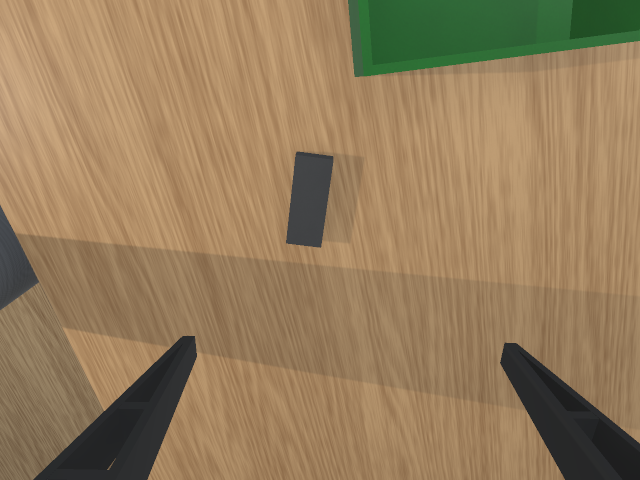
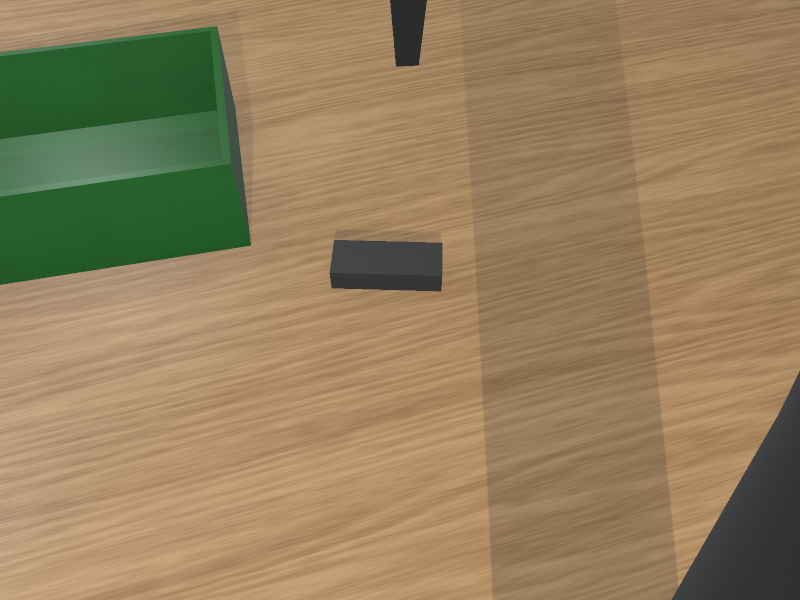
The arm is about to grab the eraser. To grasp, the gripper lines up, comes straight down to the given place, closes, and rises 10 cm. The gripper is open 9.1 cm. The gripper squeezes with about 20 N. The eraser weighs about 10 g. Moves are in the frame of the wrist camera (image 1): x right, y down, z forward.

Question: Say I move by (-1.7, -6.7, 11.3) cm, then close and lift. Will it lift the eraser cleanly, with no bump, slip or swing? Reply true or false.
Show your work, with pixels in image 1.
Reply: Open fingertips: (225, 177) and (385, 181)
Their height above the table: 0.9 cm
Way in: clear.
The fingers overlap it by 0.3 cm from their tips.
Width at the pads: 2.1 cm
Once gripped, the pads press on it head-on.
Weight: about 10 g
Center of mass: (309, 200), 1.3 cm horizontally from the middle of where it's gripped
The pads can hold that.
Answer: true

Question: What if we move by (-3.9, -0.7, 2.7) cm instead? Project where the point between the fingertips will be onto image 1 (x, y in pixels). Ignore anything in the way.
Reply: (237, 309)

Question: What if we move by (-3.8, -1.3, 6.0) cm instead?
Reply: (254, 284)

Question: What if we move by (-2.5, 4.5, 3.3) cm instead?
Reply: (277, 446)

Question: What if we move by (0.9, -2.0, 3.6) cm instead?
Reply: (365, 274)
